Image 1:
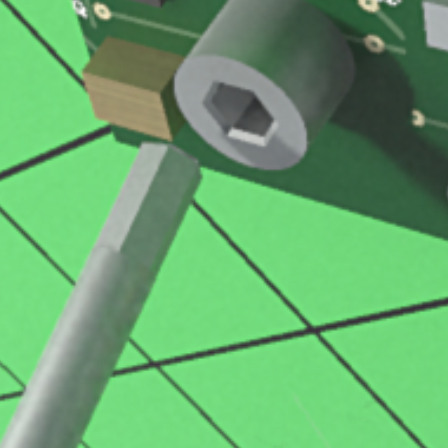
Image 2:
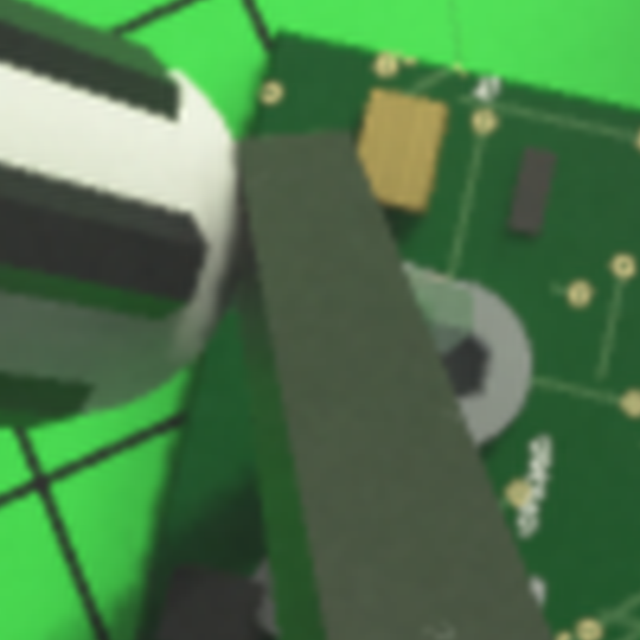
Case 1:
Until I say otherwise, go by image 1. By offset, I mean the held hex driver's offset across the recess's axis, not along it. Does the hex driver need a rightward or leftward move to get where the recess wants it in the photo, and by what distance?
Rightward, 2.3 mm

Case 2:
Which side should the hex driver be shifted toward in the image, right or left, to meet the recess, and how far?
Right, 2.3 mm

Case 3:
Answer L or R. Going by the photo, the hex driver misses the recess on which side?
L

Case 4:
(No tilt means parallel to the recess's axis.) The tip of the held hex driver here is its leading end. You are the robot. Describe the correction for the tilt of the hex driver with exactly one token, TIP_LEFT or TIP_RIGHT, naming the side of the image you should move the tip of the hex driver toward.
TIP_RIGHT

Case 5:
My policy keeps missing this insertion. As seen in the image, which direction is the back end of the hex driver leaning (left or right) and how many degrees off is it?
Right, 10 degrees

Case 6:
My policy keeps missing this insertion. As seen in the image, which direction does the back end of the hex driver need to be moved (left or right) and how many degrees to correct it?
Left, 10 degrees

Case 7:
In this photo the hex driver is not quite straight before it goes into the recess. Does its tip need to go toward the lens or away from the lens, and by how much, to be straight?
Away from the lens, 13°

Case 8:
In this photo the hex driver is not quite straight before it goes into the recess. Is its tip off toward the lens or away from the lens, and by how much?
Toward the lens, 13°

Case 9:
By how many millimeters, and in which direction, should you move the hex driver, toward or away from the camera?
2.6 mm toward the camera

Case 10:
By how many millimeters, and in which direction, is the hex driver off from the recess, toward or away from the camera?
2.6 mm away from the camera
